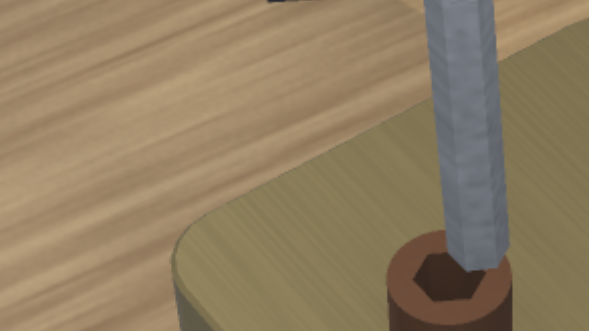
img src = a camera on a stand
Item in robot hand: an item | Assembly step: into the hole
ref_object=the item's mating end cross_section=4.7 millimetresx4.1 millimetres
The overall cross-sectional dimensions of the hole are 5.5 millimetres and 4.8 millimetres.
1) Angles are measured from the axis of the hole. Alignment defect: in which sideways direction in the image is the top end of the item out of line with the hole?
Left

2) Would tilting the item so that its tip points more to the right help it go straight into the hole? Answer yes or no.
no

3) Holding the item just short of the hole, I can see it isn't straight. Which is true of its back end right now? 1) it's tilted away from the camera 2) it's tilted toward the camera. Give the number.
2

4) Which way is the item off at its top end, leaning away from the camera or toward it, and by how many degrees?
Toward the camera, 2°

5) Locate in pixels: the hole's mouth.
[449, 276]

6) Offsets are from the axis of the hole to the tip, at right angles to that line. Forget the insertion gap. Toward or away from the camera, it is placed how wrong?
Too far away from the camera

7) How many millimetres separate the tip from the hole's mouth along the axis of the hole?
0.2 mm

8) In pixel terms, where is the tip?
[479, 251]

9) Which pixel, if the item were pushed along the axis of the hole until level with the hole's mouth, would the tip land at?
[479, 253]

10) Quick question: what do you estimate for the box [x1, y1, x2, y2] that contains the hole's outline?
[414, 251, 484, 302]

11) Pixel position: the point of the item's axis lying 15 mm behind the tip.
[468, 117]

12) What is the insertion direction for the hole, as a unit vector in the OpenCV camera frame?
[-0.03, 0.66, 0.75]

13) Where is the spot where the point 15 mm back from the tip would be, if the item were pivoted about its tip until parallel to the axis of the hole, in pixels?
[476, 113]

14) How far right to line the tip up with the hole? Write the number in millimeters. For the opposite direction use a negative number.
-2.3

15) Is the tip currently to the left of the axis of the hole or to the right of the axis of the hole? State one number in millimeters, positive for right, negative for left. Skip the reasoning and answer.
+2.3

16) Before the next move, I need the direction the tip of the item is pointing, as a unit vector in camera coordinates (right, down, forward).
[0.01, 0.64, 0.77]
